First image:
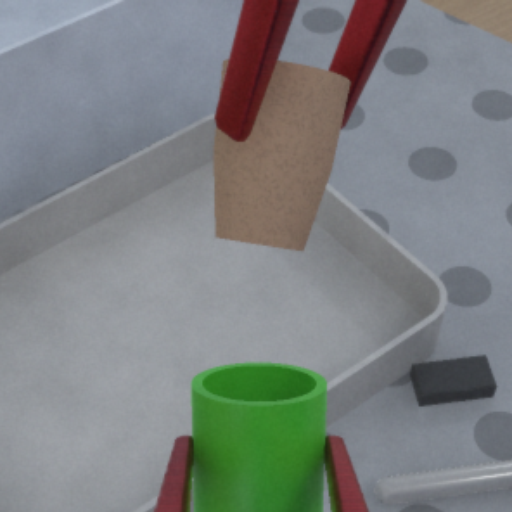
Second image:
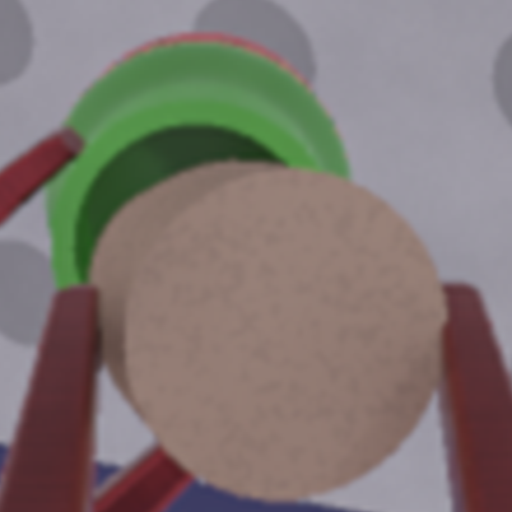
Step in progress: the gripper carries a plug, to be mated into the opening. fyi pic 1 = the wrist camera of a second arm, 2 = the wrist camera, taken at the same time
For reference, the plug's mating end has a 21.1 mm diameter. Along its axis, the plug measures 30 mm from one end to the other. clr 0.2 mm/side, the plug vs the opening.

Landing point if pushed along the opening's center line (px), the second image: (193, 245)
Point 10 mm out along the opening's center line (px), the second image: (195, 258)
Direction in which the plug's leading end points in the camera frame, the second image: [-0.22, -0.10, 0.97]
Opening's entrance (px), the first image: (259, 382)
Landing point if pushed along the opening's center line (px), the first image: (258, 382)
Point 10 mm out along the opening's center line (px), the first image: (259, 331)

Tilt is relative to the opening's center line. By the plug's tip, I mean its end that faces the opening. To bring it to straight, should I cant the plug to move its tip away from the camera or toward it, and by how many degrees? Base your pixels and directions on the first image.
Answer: Tip away from the camera, 10°

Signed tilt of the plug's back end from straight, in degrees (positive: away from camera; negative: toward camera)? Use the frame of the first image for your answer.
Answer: +10°
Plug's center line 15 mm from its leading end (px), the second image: (236, 307)
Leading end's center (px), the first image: (259, 244)
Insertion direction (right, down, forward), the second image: [0.00, -0.10, 0.99]

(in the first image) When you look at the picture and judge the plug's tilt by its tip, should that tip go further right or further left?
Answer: The tip should go further right.

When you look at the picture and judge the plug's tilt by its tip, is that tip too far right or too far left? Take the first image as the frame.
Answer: The tip is too far left.
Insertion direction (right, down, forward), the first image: [0.00, 0.94, 0.35]
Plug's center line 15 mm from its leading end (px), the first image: (273, 158)
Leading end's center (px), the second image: (191, 281)
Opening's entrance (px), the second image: (195, 245)

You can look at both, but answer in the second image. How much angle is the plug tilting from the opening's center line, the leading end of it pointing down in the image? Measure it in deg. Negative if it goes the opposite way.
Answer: 0
